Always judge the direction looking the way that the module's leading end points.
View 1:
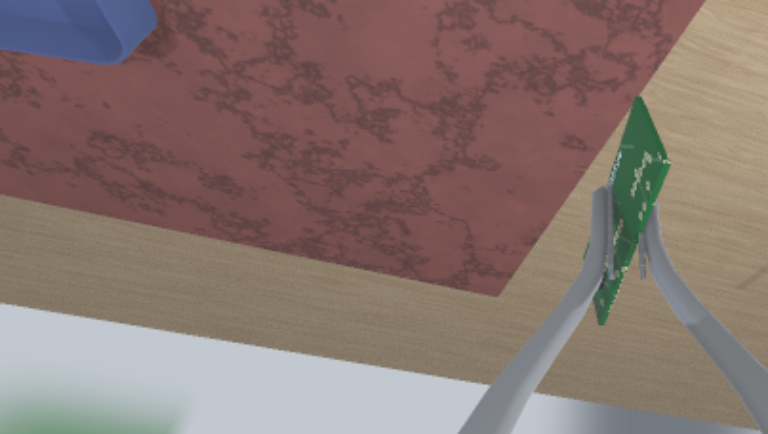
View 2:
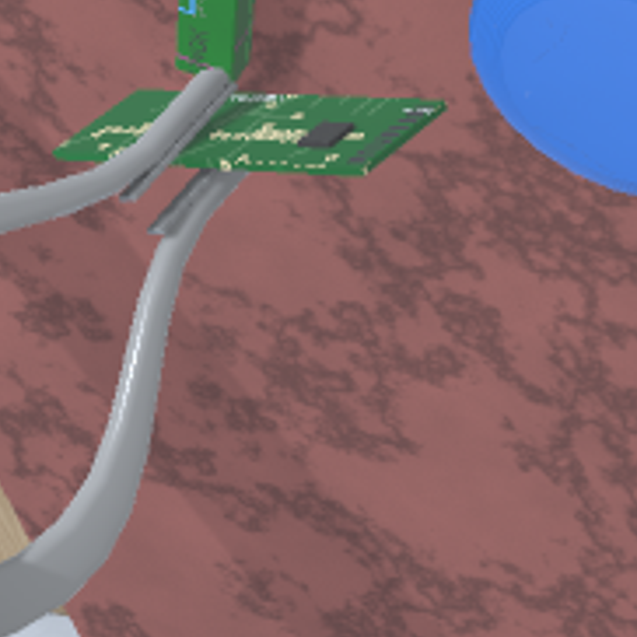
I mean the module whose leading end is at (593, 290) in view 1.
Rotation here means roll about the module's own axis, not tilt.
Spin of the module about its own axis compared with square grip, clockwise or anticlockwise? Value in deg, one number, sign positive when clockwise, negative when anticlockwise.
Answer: -14
